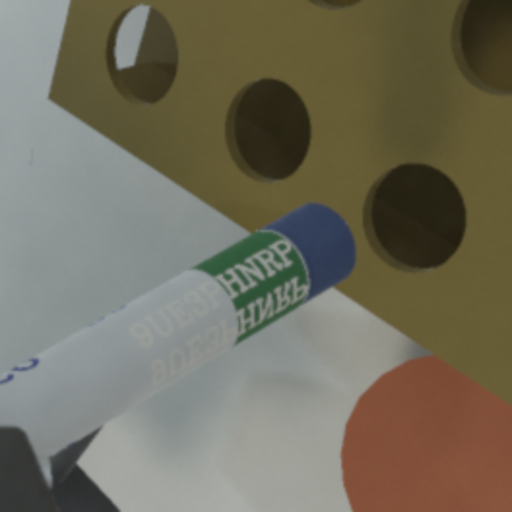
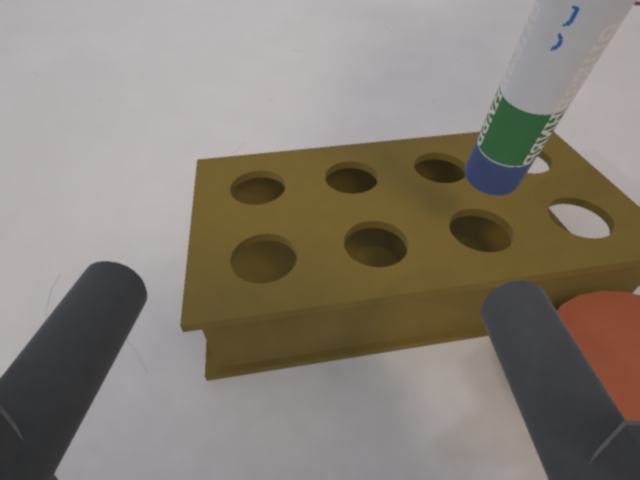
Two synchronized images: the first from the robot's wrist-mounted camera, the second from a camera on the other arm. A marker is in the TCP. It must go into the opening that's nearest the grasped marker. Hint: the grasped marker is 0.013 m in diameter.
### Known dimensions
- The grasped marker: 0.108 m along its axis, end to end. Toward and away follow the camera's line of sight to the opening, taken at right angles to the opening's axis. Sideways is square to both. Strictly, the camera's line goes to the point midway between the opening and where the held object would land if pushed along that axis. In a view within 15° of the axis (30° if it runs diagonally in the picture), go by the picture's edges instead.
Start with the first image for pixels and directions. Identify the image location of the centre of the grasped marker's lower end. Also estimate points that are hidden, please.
(326, 241)
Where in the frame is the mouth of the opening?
(412, 219)
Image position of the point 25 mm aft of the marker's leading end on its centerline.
(204, 311)
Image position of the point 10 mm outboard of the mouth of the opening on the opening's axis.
(377, 234)
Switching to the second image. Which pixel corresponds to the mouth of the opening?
(481, 229)
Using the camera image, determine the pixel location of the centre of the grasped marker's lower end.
(490, 176)
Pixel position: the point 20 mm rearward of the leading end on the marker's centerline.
(525, 111)
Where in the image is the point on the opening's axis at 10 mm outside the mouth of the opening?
(491, 201)
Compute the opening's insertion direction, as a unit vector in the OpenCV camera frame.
[0.01, 0.70, 0.71]
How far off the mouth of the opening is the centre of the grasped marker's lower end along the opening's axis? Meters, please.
0.019 m
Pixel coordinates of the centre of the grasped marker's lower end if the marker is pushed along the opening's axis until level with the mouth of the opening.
(470, 231)
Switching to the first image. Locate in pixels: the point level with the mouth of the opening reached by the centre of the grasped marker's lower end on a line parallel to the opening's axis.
(394, 211)
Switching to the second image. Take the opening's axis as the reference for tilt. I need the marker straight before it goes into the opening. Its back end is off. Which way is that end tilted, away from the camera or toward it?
Toward the camera.
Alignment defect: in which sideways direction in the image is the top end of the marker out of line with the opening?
Right
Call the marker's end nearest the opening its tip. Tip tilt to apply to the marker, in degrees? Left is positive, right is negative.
-5°
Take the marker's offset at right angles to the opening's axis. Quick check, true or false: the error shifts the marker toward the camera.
True
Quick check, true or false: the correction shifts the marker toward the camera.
False
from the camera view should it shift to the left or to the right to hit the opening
to the right
